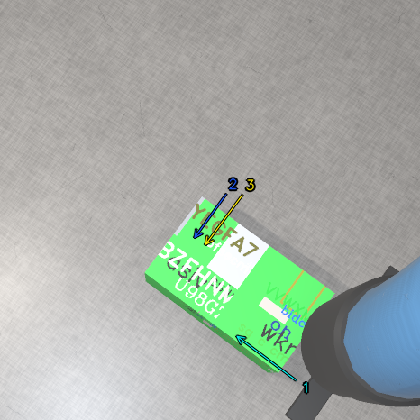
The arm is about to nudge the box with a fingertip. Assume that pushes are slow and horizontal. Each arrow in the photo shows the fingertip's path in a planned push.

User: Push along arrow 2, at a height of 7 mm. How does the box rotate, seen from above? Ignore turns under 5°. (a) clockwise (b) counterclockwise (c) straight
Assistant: b
